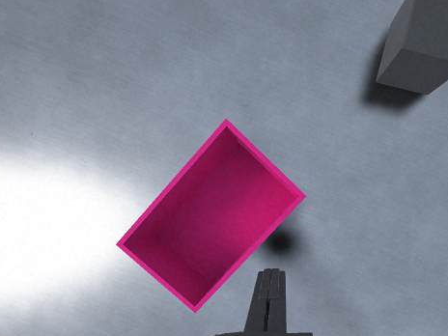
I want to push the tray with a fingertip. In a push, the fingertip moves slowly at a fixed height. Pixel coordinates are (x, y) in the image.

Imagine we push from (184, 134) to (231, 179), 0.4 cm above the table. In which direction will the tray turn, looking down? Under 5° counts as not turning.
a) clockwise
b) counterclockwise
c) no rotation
a
